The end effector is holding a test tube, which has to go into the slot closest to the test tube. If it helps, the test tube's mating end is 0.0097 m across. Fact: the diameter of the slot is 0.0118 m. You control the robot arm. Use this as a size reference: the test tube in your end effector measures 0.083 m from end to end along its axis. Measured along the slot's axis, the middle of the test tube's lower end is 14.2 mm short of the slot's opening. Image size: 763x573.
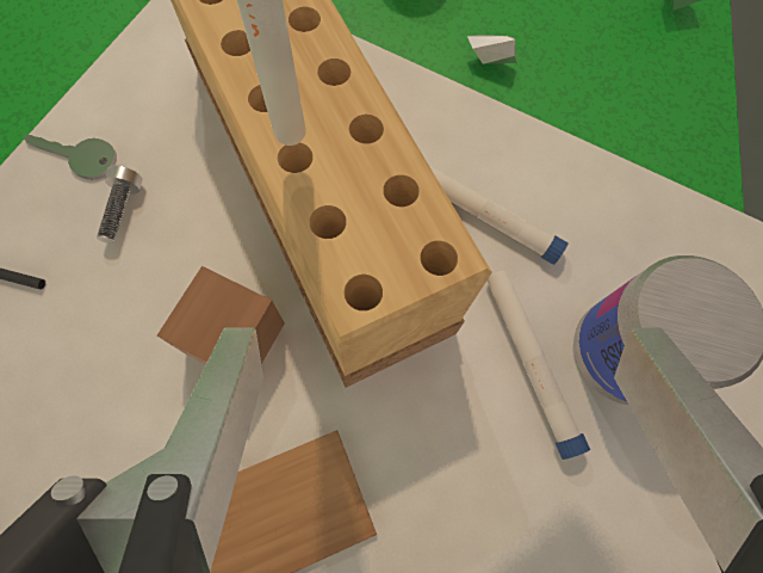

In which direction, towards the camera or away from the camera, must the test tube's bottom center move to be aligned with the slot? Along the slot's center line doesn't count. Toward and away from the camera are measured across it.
away
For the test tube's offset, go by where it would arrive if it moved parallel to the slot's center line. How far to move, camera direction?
1 mm away from the camera.
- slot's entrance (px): [295, 157]
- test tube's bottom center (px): [290, 133]
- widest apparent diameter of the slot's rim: 36 px
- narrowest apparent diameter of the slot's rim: 31 px
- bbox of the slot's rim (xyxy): [277, 142, 313, 173]
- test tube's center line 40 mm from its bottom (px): [266, 27]
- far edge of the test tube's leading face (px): [287, 121]
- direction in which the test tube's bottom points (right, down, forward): [-0.02, 0.32, 0.95]
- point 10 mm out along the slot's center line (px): [291, 139]
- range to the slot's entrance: 18.0 cm
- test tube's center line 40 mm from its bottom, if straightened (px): [266, 27]
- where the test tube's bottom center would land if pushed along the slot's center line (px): [296, 159]
